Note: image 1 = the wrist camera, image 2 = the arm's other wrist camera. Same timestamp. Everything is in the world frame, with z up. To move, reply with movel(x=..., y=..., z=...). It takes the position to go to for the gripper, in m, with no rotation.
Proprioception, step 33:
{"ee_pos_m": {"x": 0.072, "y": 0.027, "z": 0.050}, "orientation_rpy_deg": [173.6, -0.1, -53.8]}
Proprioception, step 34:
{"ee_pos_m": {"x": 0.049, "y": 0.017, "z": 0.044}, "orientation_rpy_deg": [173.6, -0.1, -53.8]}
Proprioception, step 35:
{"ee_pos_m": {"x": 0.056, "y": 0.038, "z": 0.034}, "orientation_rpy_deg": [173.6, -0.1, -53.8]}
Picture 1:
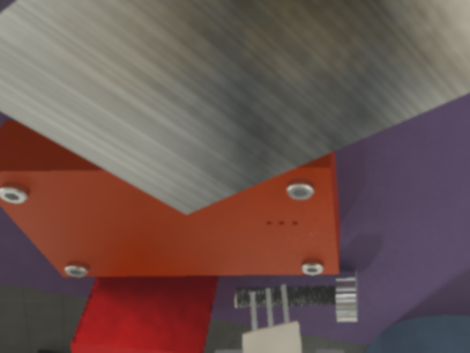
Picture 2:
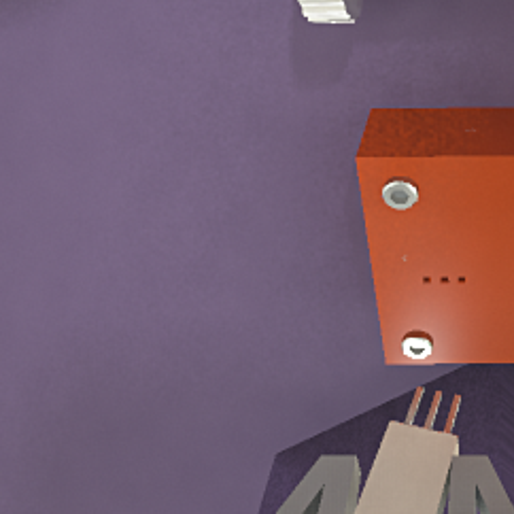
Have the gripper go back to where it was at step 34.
movel(x=0.049, y=0.017, z=0.044)
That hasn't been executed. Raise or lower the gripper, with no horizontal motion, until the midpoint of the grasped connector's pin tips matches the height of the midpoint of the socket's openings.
movel(x=0.056, y=0.038, z=0.020)
